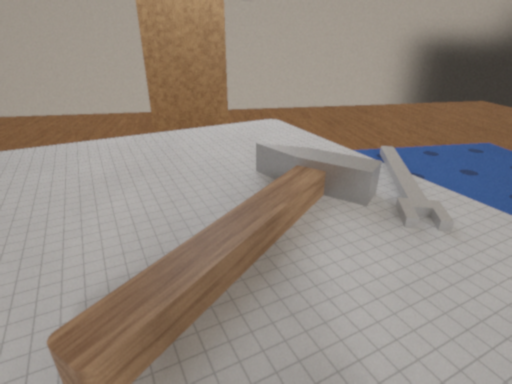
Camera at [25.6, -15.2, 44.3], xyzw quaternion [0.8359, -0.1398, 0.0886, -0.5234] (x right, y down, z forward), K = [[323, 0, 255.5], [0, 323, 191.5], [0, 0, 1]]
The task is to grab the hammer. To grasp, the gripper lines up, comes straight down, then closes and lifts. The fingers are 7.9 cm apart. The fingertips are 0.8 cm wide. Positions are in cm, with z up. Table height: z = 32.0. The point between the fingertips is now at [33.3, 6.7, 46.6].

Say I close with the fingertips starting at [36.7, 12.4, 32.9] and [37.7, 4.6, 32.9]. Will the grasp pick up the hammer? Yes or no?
No

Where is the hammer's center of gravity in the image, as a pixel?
[314, 176]
